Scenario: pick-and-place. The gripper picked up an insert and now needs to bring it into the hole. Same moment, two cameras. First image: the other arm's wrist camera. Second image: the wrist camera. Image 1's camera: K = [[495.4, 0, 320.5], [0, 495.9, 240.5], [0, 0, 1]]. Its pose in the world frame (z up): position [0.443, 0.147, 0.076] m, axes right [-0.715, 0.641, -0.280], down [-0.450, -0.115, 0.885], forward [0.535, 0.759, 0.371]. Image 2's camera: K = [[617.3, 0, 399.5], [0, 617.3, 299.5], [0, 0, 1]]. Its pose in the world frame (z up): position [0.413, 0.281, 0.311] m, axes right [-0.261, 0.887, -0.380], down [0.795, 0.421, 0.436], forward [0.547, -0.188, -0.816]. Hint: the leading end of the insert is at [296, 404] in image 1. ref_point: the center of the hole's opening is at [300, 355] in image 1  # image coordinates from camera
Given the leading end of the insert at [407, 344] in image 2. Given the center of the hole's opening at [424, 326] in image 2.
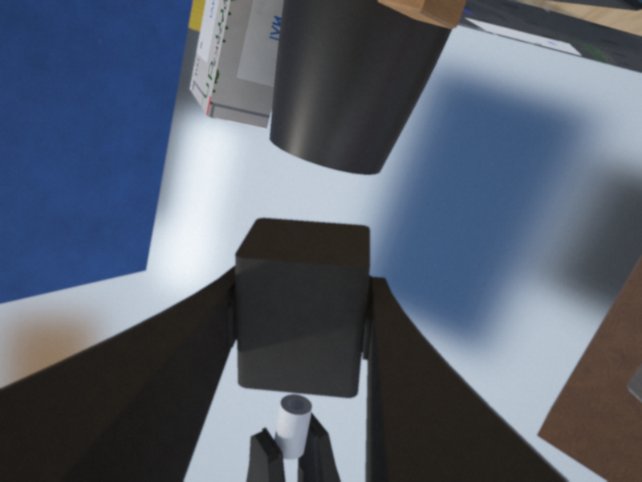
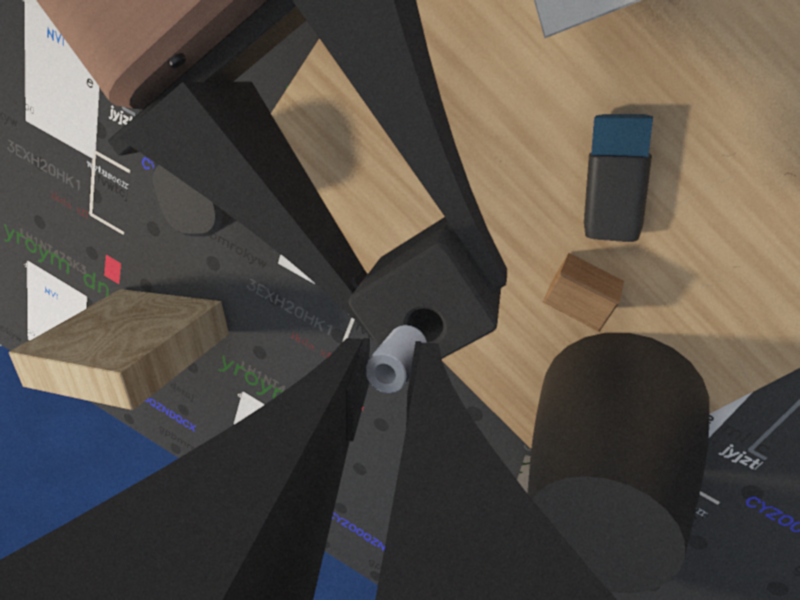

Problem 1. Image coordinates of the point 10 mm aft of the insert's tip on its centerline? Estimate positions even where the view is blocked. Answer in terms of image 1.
[291, 429]
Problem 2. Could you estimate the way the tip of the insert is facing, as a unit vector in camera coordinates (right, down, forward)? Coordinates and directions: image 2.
[0.32, -0.33, 0.89]
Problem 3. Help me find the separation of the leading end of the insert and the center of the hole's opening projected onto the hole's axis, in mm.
16.7 mm
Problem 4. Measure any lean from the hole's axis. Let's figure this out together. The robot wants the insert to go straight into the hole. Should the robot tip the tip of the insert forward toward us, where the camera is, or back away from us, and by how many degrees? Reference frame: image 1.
Forward toward us, 4 degrees.
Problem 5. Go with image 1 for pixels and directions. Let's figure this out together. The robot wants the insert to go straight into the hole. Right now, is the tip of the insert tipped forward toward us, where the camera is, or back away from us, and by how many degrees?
Back away from us, 4 degrees.
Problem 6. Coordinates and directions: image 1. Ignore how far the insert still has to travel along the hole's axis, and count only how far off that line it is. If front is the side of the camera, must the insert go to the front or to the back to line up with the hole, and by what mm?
To the back, 2.7 mm.
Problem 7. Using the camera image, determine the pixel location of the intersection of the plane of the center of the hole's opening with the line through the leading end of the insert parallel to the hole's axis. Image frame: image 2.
[418, 319]
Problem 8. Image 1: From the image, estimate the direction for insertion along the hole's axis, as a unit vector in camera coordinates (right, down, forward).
[0.05, -0.92, -0.38]
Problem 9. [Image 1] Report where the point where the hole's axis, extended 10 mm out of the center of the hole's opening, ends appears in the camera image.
[299, 381]
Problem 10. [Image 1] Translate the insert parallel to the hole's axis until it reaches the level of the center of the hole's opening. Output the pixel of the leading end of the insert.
[297, 361]
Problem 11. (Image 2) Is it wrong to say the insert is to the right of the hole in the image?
Yes
